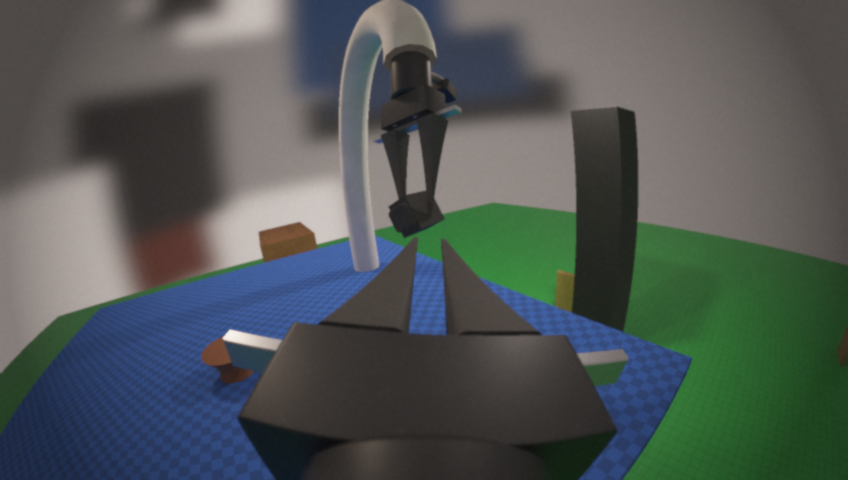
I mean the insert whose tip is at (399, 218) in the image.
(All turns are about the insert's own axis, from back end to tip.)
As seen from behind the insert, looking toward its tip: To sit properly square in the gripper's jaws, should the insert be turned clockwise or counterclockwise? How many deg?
counterclockwise, 17.5°
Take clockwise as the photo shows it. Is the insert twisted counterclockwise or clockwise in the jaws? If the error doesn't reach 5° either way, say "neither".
counterclockwise
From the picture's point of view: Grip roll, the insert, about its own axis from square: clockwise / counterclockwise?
counterclockwise
